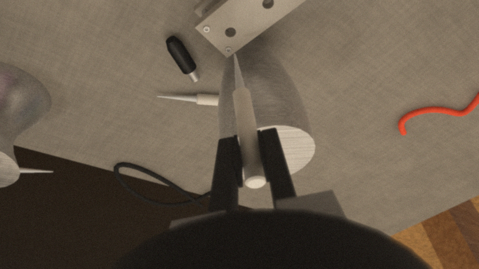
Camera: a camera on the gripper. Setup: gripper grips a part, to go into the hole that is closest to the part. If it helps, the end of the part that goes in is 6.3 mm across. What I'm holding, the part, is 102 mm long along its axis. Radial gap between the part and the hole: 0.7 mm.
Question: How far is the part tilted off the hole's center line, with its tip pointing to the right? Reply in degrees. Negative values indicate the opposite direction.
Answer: 0

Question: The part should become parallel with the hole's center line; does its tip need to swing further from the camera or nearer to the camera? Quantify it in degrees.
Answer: 0 degrees

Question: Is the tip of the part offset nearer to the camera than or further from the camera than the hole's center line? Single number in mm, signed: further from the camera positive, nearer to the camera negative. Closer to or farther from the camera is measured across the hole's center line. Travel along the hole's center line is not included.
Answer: +5.4

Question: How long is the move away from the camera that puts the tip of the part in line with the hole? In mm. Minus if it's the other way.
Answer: -5.4

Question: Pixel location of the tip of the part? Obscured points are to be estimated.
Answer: (234, 54)

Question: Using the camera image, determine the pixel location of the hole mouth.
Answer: (230, 32)

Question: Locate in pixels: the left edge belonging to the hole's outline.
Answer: (224, 33)

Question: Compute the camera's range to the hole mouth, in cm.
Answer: 24.5 cm

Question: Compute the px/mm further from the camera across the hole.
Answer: 1.3

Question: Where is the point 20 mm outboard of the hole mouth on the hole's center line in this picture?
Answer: (233, 49)

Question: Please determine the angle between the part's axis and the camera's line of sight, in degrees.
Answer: 37 degrees

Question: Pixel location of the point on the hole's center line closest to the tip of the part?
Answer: (232, 47)

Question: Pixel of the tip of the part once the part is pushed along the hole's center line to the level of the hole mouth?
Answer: (232, 38)

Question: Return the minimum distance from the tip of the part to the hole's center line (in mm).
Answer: 5.5 mm
